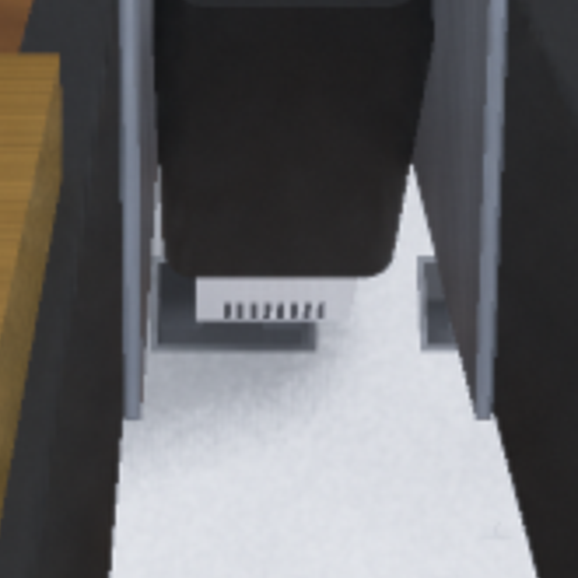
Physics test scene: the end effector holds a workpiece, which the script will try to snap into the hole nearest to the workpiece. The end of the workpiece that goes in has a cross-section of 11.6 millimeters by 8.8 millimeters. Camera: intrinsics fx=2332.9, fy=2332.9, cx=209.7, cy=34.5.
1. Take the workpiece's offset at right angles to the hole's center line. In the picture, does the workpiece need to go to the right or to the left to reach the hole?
It needs to go to the left.
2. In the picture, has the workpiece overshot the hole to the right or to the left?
It has overshot to the right.
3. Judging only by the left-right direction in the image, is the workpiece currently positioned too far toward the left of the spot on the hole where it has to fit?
No
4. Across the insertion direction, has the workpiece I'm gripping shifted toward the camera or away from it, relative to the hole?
It has shifted toward the camera.
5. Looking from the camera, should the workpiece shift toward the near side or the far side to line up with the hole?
Far side
